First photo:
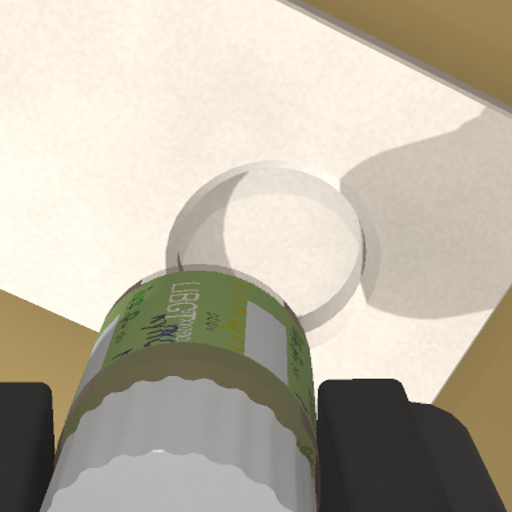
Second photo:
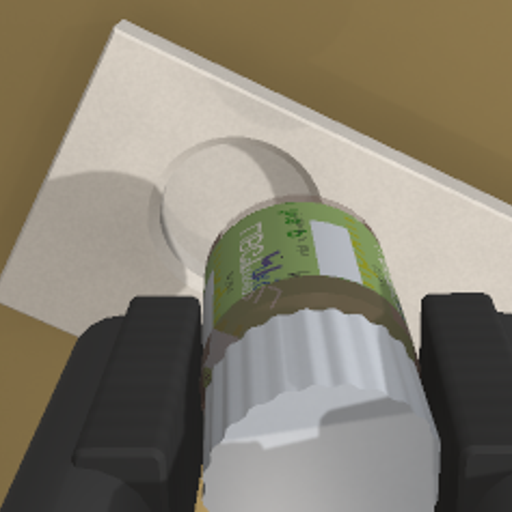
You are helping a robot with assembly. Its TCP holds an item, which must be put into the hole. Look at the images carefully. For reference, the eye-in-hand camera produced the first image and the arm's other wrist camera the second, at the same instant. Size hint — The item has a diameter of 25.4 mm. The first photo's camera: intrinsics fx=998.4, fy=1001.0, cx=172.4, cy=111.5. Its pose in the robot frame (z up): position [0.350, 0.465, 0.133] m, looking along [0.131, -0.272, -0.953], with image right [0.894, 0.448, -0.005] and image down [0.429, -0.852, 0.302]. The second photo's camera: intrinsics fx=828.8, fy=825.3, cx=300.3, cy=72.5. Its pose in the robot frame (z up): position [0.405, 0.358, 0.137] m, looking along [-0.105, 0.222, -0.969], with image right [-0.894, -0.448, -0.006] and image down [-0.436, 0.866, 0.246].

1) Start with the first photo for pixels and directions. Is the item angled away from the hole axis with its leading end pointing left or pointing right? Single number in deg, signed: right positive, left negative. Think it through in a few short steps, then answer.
Leading end at (203, 357)
20 mm back along its center line: (190, 451)
If it were straight, that would be at (208, 465)
The difference has a component of 16.0 px left
At about 10.01 px/mm, that's 16.0 / 10.01 = 1.6 mm
Its rear end leans asin(1.6 / 20) = 5° that way, so its leading end points right
Final answer: 5
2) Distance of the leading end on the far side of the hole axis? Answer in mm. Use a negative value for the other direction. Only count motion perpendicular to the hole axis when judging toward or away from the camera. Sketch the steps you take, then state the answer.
The first photo: leading end at (203, 357), hole at (272, 261)
The second photo: leading end at (294, 267), hole at (235, 220)
Let g be the gap along the axis, d the offset away from the first photo's camera, and s the offset to the right in the first photo
s ≈ -10.3 mm
In the first photo it looks 9.5 mm out along the axis: 0.45 g + 0.89 d + 0.07 s = 9.5
In the second photo it looks 5.1 mm out along the axis: 0.42 g - 0.86 d + 0.29 s = 5.1
Solving: g = 21.0 mm, d = 0.9 mm
Final answer: 0.9
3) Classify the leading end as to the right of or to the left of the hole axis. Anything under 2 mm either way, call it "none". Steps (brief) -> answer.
Leading end at (203, 357), hole at (272, 261)
Gap along the axis ≈ 21.2 mm
Pushed straight in, it lands at (199, 276)
Its miss has a component of 74.3 px left
Scale that way ≈ 7.21 px/mm
Offset = 74.3 / 7.21 = 10.3 mm
Final answer: Left
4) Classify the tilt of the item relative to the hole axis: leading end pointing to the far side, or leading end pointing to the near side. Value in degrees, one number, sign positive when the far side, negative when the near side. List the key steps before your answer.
Leading end at (203, 357)
20 mm back along its center line: (190, 451)
If it were straight, that would be at (208, 465)
The difference has a component of 15.2 px to the near side
At about 8.55 px/mm, that's 15.2 / 8.55 = 1.8 mm
Its rear end leans asin(1.8 / 20) = 5° that way, so its leading end points to the far side
Final answer: 5
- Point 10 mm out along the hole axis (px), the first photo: (279, 296)
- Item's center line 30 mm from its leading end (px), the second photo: (315, 416)
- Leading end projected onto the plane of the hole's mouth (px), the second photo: (295, 208)
